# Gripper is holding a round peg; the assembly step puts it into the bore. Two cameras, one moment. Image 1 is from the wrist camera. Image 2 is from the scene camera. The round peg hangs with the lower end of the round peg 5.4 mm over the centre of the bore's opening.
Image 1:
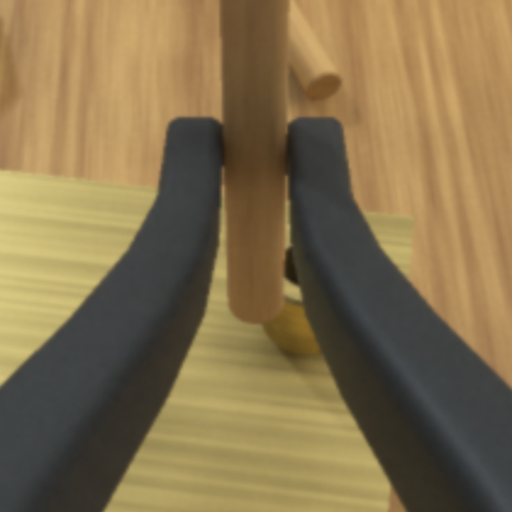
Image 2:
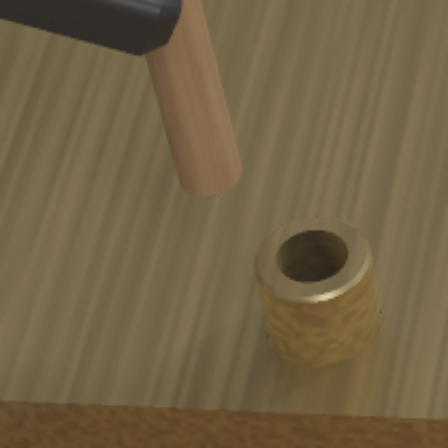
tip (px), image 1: [255, 301]
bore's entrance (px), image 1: [310, 264]
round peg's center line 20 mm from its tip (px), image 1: [255, 184]
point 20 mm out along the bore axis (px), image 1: [314, 145]
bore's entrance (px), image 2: [312, 256]
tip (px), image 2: [211, 176]
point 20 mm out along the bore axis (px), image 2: [286, 105]
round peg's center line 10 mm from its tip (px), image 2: [191, 101]
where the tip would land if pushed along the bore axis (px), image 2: [219, 215]
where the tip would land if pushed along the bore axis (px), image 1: [255, 331]
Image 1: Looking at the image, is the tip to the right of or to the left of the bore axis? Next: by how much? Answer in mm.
5.8 mm left
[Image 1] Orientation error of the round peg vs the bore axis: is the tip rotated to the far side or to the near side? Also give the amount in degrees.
2° to the far side
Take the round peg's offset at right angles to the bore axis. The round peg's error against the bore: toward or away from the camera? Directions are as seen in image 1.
Toward
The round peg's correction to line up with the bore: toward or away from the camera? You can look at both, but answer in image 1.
Away
